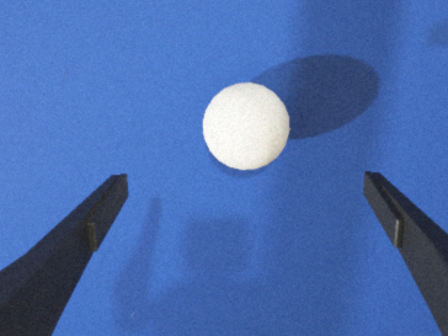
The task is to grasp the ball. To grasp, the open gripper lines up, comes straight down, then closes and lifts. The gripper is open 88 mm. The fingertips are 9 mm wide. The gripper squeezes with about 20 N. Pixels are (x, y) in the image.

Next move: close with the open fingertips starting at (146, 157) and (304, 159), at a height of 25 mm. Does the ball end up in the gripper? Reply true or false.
false
